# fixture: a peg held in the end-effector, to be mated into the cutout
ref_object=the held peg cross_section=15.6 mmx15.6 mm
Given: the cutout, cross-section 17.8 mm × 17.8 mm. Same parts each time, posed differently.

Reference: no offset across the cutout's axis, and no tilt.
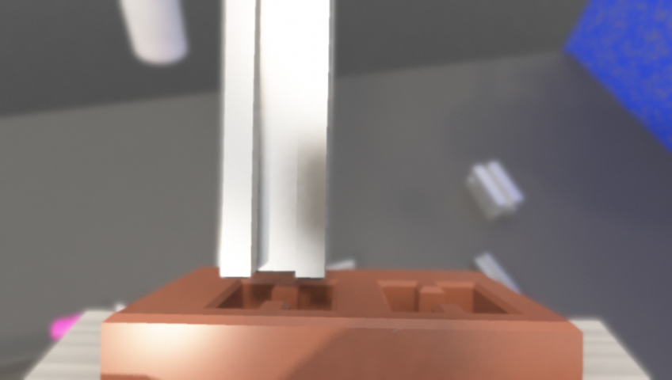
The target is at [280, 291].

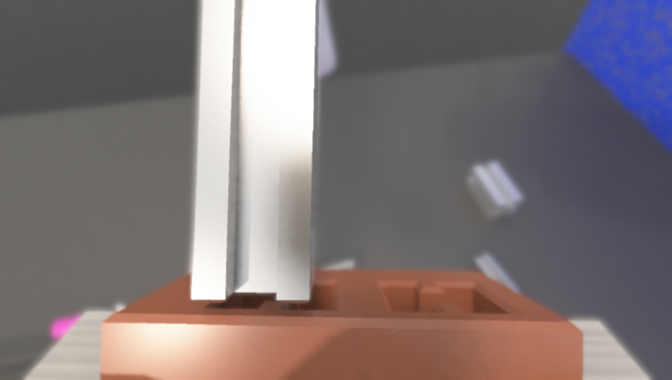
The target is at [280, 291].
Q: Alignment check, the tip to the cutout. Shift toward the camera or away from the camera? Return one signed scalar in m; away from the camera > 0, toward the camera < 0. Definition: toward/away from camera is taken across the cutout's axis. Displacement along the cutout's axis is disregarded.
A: 0.0061

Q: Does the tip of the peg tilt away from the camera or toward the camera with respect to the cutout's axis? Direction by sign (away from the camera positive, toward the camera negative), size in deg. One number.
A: -3

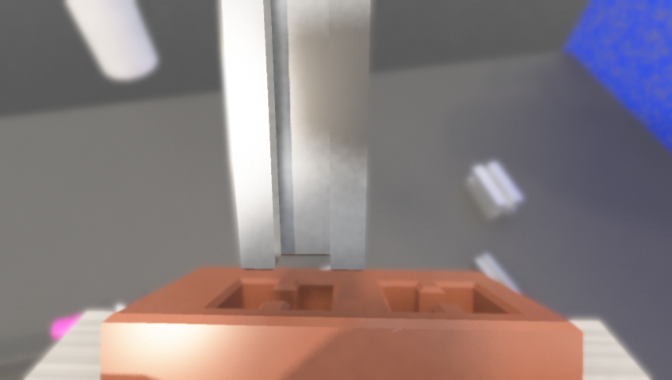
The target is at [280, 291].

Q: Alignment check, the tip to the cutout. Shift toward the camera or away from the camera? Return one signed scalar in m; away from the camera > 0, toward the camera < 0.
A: 0.0101

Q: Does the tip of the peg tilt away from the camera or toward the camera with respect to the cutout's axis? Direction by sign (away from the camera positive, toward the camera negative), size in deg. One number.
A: 15

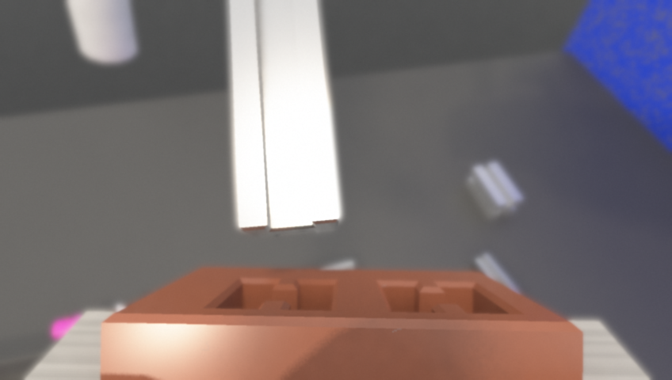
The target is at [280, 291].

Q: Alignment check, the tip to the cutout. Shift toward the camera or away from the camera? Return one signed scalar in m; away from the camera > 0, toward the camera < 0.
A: -0.0011

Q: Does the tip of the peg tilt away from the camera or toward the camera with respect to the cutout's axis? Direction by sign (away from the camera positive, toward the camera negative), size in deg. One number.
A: -12

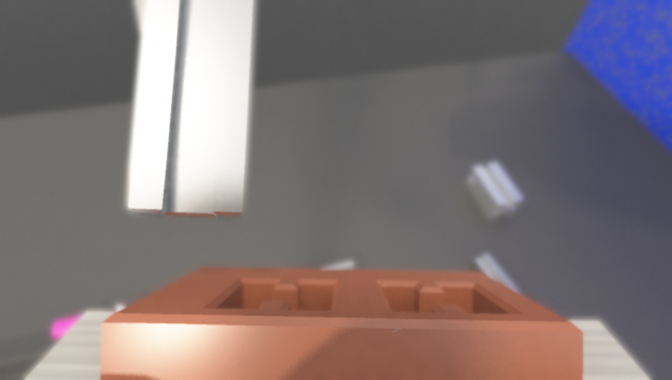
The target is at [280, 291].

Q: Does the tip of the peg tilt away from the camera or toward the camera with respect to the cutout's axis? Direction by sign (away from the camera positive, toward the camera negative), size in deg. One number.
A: -7

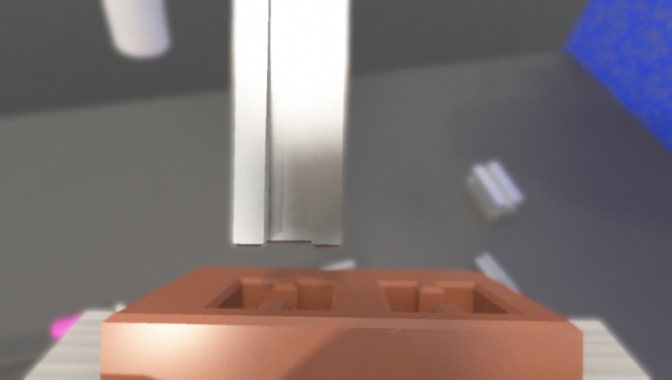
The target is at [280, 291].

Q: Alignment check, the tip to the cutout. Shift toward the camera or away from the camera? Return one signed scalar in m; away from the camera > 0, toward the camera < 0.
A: 0.0028

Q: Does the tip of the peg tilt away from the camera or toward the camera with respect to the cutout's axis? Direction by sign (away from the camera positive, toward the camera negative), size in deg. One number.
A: 0

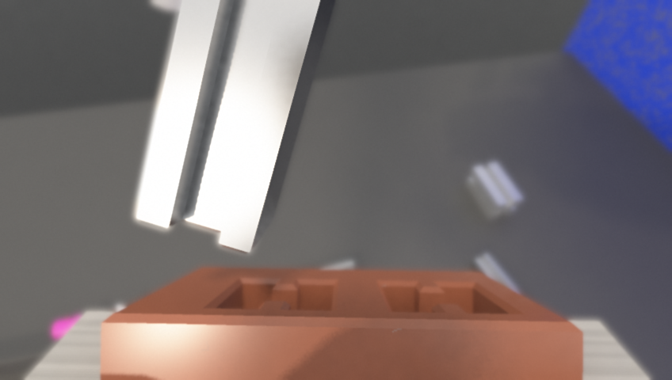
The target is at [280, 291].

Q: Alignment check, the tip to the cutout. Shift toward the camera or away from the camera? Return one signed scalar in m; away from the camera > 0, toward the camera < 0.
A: 0.0048

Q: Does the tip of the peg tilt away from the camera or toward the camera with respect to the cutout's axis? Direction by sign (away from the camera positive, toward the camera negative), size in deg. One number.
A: 15
